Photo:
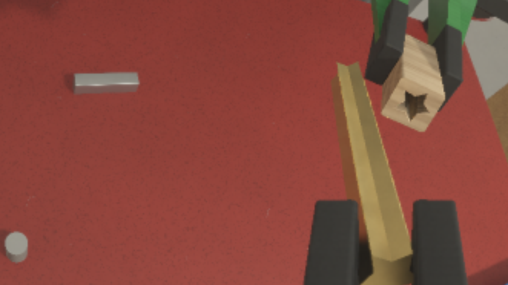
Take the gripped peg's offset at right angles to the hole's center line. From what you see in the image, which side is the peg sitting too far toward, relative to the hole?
The left
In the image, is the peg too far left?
Yes
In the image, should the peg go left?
No
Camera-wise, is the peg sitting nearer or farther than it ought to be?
nearer
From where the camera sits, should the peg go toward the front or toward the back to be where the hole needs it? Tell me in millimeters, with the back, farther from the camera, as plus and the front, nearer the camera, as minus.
+10 mm
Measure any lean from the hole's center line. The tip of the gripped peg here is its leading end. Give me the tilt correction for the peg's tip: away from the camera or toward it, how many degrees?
Toward the camera, 5.3°
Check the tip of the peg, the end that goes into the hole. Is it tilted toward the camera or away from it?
Away from it
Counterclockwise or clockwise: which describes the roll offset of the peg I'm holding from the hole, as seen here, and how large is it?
Counterclockwise, 6.6°.
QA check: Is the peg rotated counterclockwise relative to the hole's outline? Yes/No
Yes
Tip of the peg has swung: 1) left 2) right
1
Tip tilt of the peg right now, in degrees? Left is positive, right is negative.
+7.6°
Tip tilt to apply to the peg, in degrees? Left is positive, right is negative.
-7.6°
